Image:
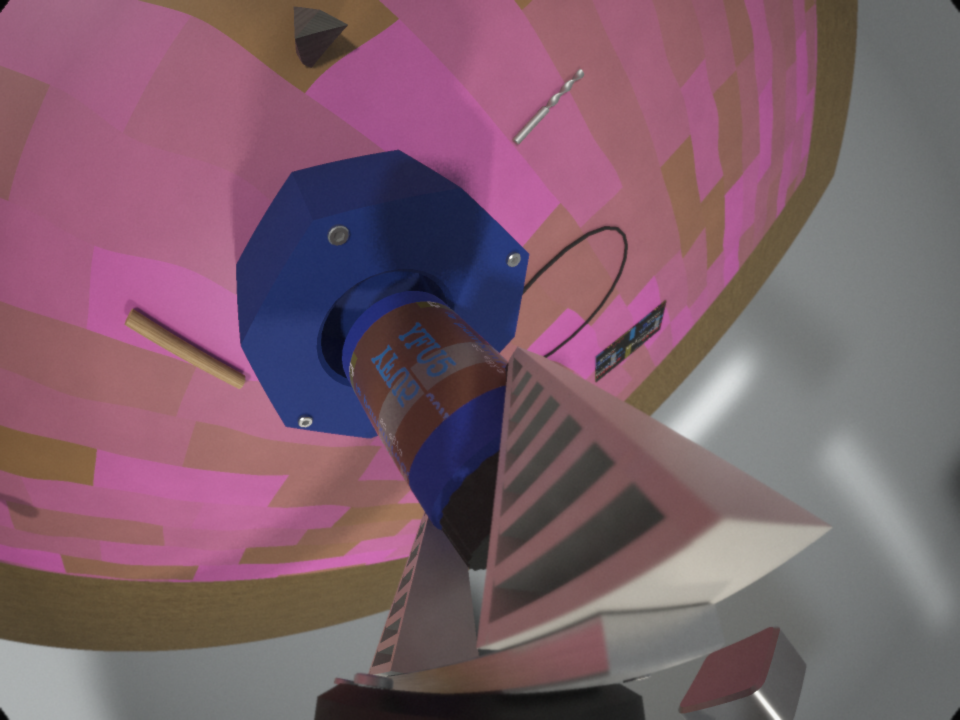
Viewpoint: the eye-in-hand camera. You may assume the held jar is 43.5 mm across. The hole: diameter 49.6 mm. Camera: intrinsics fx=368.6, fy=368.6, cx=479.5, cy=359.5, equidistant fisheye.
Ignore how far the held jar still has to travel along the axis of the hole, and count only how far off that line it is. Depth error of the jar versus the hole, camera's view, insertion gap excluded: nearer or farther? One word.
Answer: farther
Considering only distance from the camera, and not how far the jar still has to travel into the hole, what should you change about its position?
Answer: Move it closer to the camera
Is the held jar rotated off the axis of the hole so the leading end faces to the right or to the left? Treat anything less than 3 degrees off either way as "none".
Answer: left
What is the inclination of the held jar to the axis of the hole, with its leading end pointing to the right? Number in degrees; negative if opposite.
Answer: -4
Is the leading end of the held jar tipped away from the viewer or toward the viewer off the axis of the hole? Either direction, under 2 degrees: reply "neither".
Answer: away
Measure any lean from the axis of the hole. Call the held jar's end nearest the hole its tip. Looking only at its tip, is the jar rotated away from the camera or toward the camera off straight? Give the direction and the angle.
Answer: Away from the camera, 5°
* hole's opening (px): (389, 334)
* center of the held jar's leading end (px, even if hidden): (398, 344)
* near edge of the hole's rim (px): (361, 287)
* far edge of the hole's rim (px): (411, 371)
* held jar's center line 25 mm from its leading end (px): (431, 386)
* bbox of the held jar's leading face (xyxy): [346, 293, 446, 388]
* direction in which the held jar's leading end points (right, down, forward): [-0.56, -0.56, 0.61]
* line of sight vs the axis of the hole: 45 degrees
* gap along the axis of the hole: 4 mm
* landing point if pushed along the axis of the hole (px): (394, 336)
